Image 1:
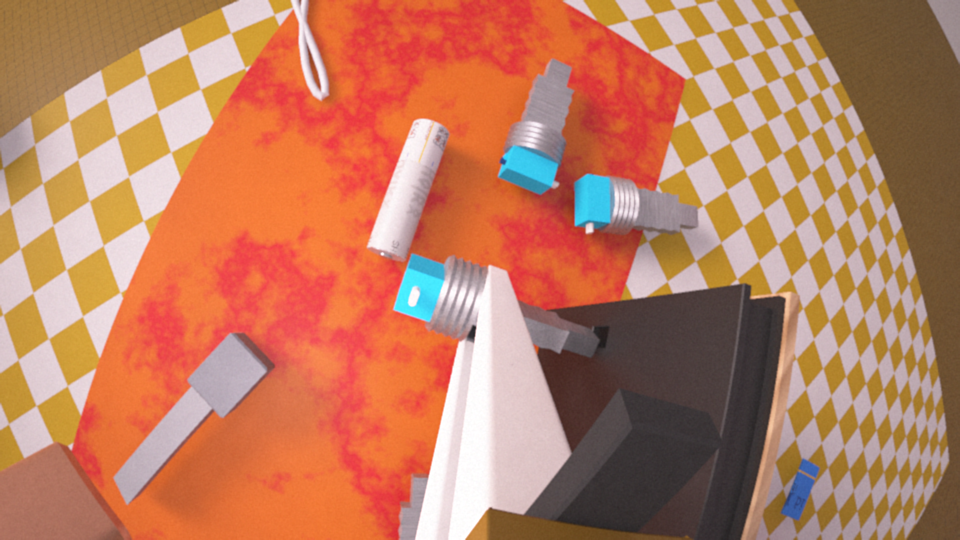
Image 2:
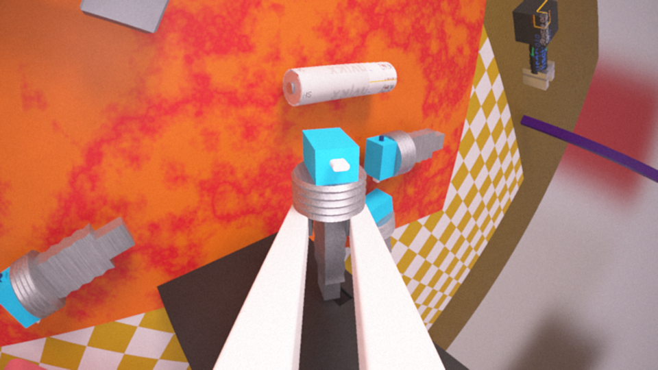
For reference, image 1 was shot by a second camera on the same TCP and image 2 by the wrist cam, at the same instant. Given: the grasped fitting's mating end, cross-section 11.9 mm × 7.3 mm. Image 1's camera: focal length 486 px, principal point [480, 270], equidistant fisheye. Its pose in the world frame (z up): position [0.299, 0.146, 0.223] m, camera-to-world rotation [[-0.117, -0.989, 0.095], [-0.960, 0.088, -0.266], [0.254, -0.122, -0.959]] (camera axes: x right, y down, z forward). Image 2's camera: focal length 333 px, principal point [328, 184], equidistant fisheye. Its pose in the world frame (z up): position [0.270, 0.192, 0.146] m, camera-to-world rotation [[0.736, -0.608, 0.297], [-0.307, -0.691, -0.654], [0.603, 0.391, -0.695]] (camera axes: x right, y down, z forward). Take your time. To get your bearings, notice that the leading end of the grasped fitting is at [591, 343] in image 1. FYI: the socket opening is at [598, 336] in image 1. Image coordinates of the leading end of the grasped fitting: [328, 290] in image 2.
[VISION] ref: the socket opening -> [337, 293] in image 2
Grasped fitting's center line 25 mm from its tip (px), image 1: [530, 323]
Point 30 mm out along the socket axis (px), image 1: [524, 319]
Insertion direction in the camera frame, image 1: [0.94, 0.25, 0.22]
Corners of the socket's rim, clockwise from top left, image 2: [322, 289], [335, 282], [352, 297], [339, 305]
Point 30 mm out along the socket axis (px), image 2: [335, 245]
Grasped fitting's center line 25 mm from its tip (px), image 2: [328, 248]
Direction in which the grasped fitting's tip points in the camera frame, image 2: [0.00, 0.90, 0.44]
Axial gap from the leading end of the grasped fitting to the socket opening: 0.8 mm
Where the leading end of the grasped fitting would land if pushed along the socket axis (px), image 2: [328, 292]
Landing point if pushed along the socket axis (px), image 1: [593, 343]
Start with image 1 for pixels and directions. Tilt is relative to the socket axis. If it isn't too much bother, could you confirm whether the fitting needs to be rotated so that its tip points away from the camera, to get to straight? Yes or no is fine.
Yes
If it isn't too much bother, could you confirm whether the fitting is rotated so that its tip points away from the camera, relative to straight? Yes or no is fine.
No
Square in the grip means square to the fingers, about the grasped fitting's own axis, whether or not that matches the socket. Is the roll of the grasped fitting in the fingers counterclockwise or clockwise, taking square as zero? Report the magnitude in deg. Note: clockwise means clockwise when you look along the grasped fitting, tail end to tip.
Counterclockwise, 14.4°
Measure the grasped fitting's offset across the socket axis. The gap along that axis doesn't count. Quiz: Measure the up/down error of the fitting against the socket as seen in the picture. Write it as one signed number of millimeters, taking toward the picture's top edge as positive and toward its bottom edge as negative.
-2.8 mm
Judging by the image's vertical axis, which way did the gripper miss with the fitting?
Down
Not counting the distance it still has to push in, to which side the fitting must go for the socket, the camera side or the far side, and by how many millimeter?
To the camera side, 3.0 mm.
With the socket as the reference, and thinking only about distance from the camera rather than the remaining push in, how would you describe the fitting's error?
Further from the camera than the target
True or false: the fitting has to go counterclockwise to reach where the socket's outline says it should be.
True.
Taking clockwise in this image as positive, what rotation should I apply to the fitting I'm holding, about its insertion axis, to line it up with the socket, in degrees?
-22.6°
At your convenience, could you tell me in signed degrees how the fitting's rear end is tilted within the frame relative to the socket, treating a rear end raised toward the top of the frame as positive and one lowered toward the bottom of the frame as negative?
+4.9°
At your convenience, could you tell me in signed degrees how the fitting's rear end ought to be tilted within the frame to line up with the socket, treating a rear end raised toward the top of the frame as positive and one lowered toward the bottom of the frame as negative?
-4.9°
